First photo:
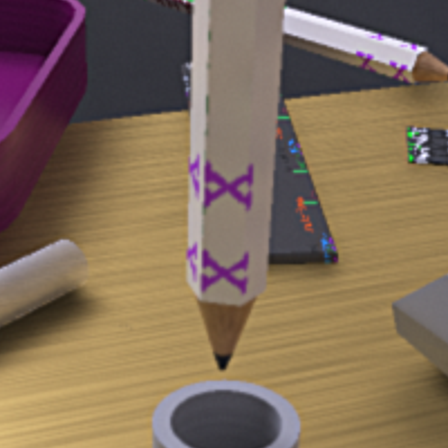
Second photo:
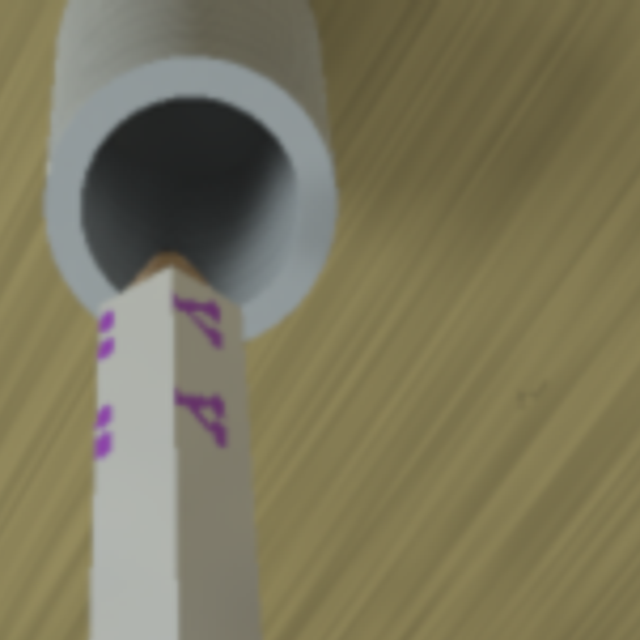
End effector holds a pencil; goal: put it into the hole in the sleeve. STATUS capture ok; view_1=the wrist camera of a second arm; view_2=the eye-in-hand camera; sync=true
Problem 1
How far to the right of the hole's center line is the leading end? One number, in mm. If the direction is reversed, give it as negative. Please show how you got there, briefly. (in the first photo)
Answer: Leading end at (222, 368), hole at (226, 422)
Gap along the axis ≈ 8.0 mm
Pushed straight in, it lands at (220, 415)
Its miss has a component of 6.2 px to the left
Scale that way ≈ 7.14 px/mm
Offset = 6.2 / 7.14 = 0.9 mm
Answer: -0.9
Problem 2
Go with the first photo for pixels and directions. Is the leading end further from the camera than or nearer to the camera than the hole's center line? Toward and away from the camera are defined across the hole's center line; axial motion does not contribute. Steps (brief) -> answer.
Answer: The first photo: leading end at (222, 368), hole at (226, 422)
The second photo: leading end at (169, 253), hole at (190, 211)
Let g be the gap along the axis, d the offset away from the first photo's camera, and s the offset to the right in the first photo
s ≈ -0.9 mm
In the first photo it looks 7.2 mm out along the axis: 0.81 g + 0.59 d = 7.2
In the second photo it looks 2.6 mm out along the axis: 0.4 g - 0.74 d - 0.54 s = 2.6
Solving: g = 7.9 mm, d = 1.4 mm
Answer: Further
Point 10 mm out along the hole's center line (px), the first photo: (229, 362)
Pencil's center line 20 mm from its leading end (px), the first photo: (228, 239)
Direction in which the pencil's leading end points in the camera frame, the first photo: [-0.05, 0.82, 0.57]
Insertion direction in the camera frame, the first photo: [-0.04, 0.82, 0.57]
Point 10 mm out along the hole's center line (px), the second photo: (191, 276)
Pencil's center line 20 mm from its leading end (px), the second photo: (171, 399)
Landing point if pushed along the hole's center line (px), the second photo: (169, 202)
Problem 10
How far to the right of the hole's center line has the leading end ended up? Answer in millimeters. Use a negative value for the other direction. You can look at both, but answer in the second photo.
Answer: -1.5
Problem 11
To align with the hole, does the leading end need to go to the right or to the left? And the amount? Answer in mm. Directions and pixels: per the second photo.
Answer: 1.5 mm right
